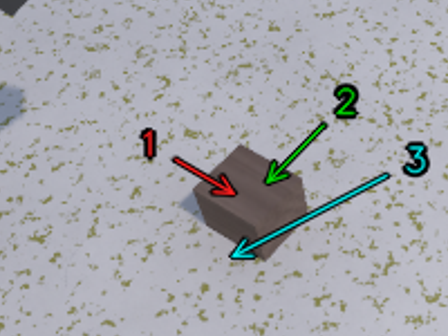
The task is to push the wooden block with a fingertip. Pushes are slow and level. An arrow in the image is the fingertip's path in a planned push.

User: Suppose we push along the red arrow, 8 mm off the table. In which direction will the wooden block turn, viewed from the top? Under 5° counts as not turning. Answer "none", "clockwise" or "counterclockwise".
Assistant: none
